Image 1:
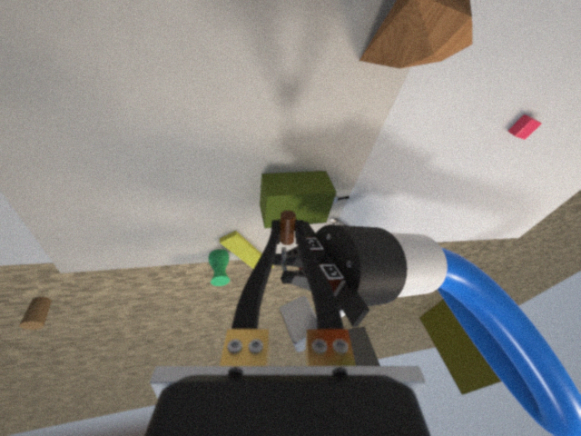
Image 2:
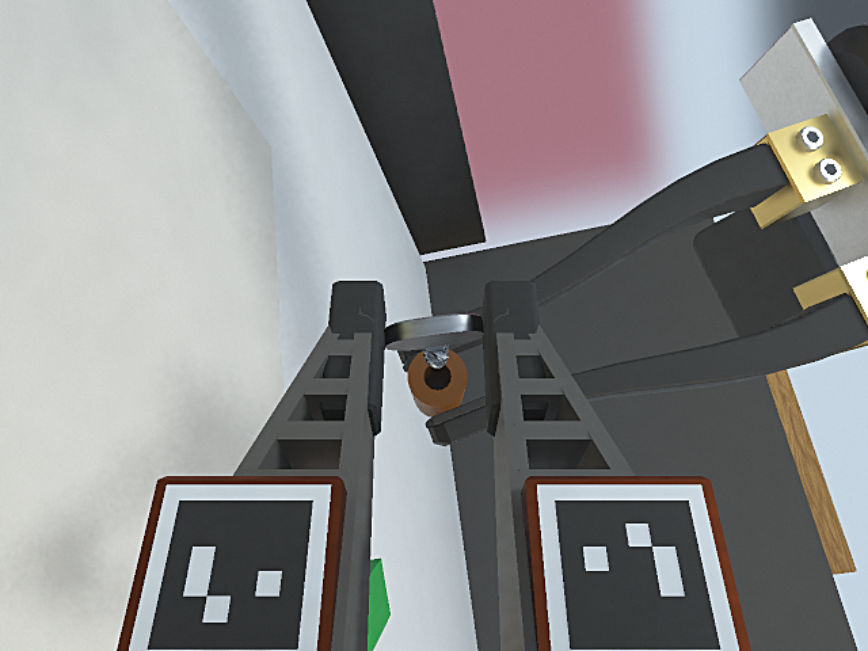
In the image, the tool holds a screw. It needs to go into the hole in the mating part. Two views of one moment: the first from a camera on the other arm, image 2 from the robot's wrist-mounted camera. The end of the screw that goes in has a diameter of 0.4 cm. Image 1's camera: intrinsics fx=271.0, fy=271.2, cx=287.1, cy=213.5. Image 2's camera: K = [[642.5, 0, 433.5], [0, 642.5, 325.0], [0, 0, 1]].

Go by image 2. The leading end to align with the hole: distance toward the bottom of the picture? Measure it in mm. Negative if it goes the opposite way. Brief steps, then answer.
Leading end at (436, 356), hole at (437, 376)
Gap along the axis ≈ 8.0 mm
Pushed straight in, it lands at (436, 364)
Its miss has a component of 11.8 px toward the top of the picture
Scale that way ≈ 5.71 px/mm
Offset = 11.8 / 5.71 = 2.1 mm
=> 2.1
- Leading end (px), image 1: (284, 248)
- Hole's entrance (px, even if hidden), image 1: (286, 240)
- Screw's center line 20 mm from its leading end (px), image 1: (283, 266)
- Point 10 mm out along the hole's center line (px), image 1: (286, 249)
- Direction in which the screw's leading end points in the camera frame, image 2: [0.02, 0.20, 0.98]
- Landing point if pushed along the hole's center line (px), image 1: (284, 240)
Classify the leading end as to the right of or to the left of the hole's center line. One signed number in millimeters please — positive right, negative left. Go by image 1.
-1.9
